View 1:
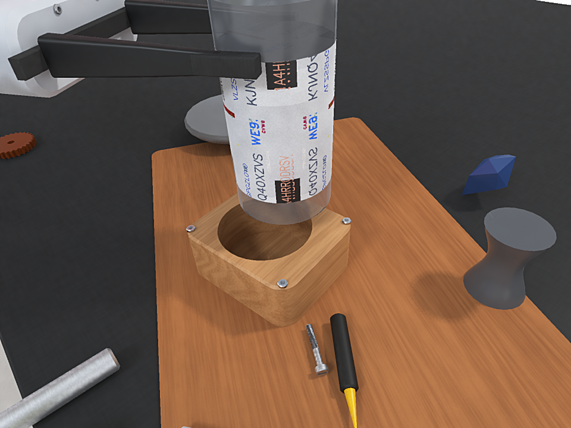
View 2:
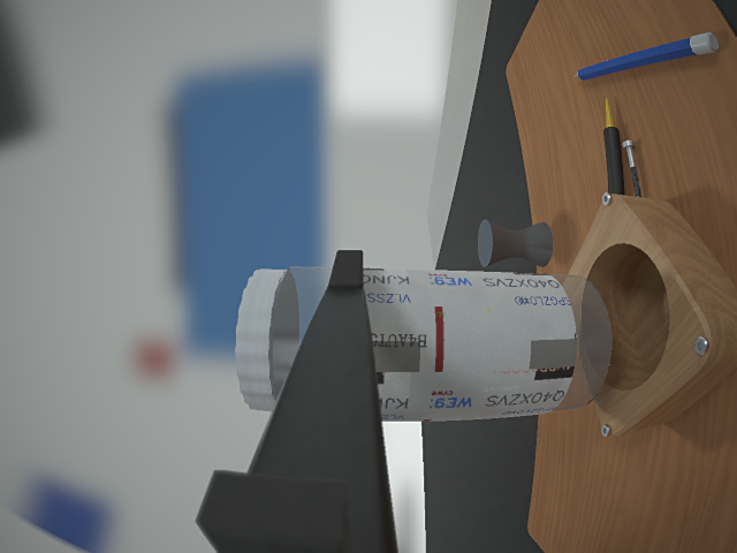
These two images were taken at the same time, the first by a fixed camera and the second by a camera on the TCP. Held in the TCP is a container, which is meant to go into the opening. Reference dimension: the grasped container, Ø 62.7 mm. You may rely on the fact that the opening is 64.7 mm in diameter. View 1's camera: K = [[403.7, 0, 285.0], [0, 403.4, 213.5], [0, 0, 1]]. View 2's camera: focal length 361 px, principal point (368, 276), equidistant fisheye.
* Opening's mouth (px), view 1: (264, 226)
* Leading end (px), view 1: (284, 195)
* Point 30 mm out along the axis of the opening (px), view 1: (261, 190)
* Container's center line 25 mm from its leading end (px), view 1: (282, 165)
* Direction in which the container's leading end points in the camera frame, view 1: [0.05, 0.75, 0.66]
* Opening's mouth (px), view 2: (619, 317)
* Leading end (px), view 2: (574, 342)
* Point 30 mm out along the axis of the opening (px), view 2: (565, 320)
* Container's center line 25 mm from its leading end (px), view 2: (528, 344)
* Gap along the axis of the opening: 14.5 mm
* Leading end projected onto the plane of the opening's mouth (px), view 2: (597, 340)
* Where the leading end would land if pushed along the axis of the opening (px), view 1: (285, 211)
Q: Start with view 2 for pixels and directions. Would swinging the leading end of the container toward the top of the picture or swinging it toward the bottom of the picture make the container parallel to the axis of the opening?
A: Up
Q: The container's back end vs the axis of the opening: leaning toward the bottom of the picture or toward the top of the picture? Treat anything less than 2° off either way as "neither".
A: neither
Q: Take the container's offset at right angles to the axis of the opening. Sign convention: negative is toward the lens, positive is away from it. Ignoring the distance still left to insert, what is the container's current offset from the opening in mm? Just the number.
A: 17.7
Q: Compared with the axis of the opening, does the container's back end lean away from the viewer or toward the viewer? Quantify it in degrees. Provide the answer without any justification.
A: Toward, 1°
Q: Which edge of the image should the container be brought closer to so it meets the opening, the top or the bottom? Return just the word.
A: top
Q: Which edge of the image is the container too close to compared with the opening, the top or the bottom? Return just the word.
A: bottom
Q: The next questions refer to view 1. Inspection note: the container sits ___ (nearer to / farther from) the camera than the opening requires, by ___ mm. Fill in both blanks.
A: Farther from, 13.5 mm
